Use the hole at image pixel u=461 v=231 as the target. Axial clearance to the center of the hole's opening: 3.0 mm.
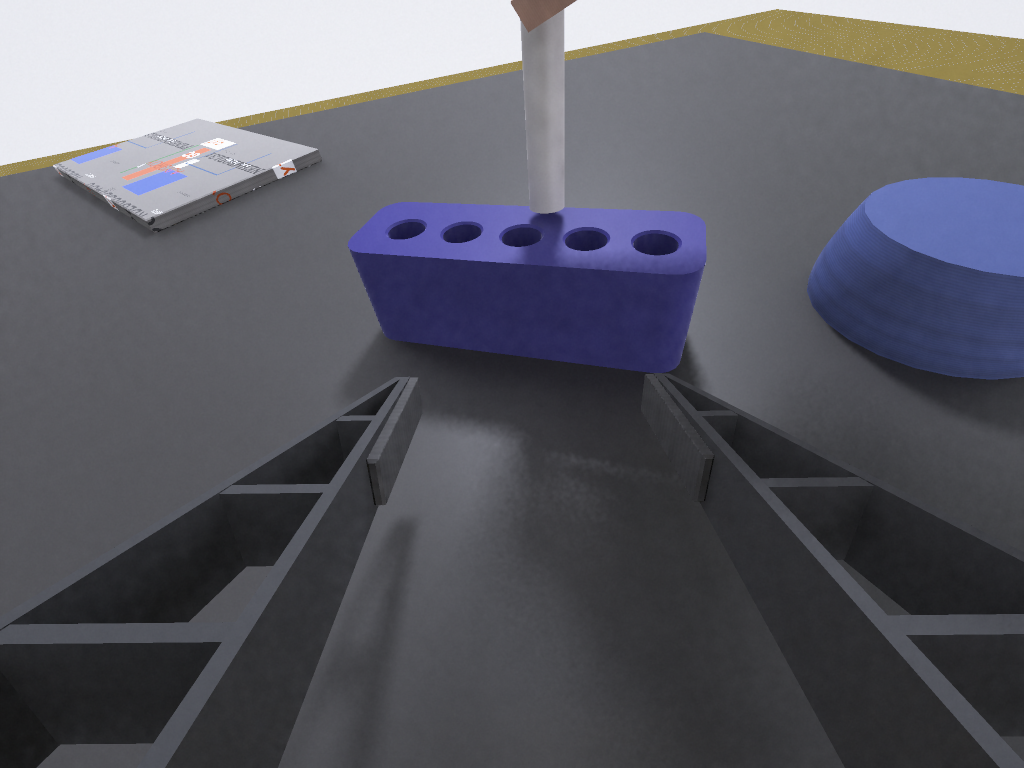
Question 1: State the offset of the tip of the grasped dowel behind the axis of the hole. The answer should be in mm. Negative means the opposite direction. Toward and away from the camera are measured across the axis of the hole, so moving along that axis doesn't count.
+2.9
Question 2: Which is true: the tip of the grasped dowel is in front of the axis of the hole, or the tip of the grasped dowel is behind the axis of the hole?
Behind
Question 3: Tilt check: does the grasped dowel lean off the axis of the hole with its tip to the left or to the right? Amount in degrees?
1 deg left
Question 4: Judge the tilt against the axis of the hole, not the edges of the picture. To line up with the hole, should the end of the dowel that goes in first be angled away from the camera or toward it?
away
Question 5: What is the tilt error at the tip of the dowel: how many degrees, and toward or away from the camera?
6° toward the camera
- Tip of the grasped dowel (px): (547, 207)
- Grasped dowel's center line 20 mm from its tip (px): (545, 131)
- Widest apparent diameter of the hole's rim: 39 px
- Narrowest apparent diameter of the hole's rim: 19 px
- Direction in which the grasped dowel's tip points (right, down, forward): [0.08, 0.75, 0.65]
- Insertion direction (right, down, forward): [0.10, 0.68, 0.73]
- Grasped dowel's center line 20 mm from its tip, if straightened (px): (544, 133)
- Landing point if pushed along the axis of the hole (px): (547, 216)
